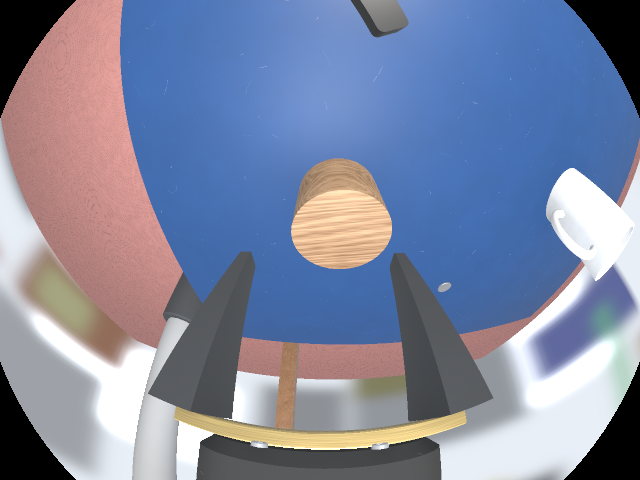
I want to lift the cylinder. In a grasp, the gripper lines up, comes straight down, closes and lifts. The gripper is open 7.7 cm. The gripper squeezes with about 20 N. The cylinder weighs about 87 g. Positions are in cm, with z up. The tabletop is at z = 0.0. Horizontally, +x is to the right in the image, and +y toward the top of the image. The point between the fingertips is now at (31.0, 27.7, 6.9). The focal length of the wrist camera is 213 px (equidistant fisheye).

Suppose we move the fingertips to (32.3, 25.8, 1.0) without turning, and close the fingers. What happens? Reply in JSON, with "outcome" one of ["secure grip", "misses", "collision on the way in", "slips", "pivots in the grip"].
{"outcome": "secure grip"}
